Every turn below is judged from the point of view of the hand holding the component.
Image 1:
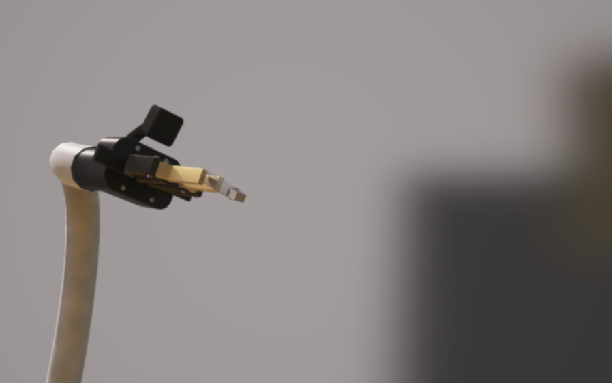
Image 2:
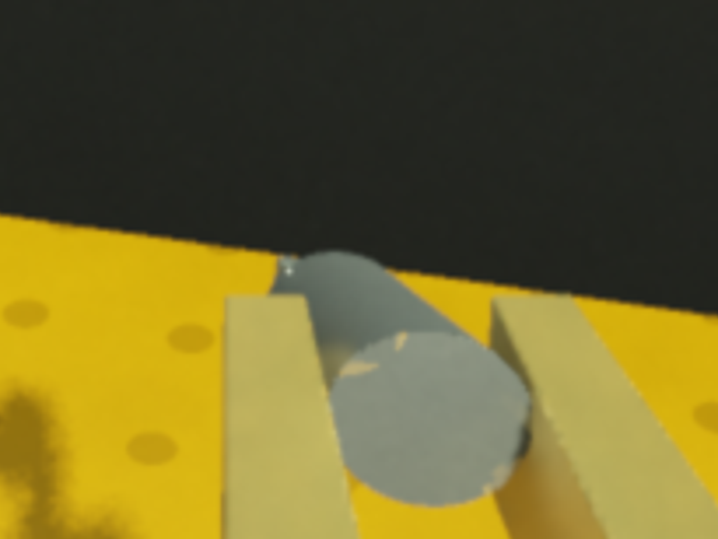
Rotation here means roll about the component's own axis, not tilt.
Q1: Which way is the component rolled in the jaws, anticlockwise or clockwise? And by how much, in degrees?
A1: 7 degrees clockwise
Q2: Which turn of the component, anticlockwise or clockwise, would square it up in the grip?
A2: Anticlockwise
